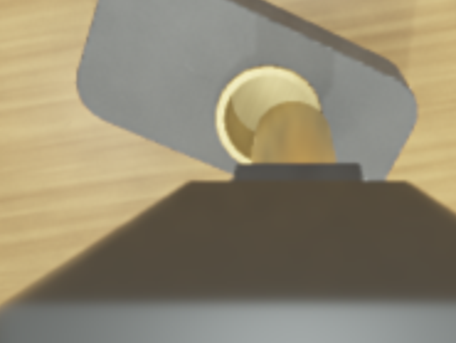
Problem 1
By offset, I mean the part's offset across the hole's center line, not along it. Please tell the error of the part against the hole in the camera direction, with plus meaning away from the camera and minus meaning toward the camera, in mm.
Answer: +3 mm
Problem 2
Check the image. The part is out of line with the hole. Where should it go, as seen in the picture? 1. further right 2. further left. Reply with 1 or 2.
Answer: 2
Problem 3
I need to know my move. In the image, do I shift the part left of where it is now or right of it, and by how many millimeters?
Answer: Left of it, 8 mm
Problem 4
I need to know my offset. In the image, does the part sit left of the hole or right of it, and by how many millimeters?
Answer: Right of it, 8 mm
